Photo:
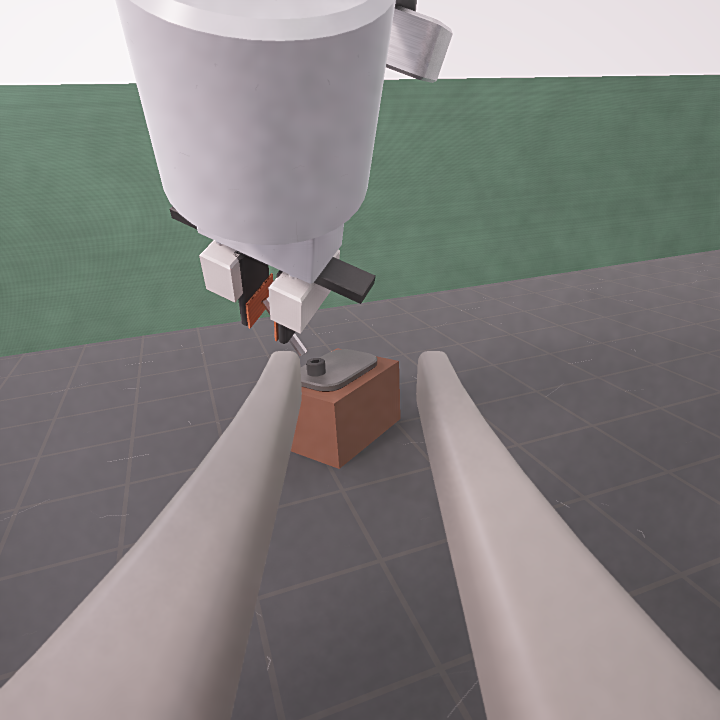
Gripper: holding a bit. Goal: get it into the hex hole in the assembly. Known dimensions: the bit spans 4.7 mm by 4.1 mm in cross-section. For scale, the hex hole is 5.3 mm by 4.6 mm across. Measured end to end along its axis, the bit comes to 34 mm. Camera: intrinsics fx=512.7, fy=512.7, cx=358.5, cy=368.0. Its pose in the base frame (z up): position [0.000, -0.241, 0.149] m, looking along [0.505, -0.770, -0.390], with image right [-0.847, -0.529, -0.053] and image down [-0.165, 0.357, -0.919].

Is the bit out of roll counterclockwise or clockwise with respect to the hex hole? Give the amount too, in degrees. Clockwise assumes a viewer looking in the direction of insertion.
Hard to tell from this view: somewhere between 8° counterclockwise and 59° counterclockwise. A closer look or another angle would help.

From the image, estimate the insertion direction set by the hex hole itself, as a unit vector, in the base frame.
[0.00, 0.00, -1.00]

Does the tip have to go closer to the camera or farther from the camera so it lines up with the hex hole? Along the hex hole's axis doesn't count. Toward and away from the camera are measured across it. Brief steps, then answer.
Tip at (303, 353), hex hole at (315, 361)
Gap along the axis ≈ 7.0 mm
Pushed straight in, it lands at (305, 366)
Its miss has a component of 4.2 px closer to the camera
Scale that way ≈ 0.72 px/mm
Offset = 4.2 / 0.72 = 5.8 mm
Final answer: farther

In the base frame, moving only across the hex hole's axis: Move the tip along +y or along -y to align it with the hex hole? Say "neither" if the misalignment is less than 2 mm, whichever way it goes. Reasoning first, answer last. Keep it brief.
Move right ≈ 5.7 mm, along [-0.78, -0.63, 0.00]
Move farther from the camera ≈ 5.8 mm, along [0.63, -0.78, 0.00]
y: 5.7 × -0.63 + 5.8 × -0.78 = -8.1 mm
Final answer: -y

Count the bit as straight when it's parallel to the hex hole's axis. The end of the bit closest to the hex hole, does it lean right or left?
It leans right.

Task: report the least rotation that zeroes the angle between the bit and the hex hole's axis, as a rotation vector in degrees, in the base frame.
[17, -23, 0]

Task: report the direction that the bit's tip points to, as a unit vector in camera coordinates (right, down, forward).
[0.52, 0.77, 0.37]

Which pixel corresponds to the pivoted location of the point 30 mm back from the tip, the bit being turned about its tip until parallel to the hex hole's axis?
(297, 296)
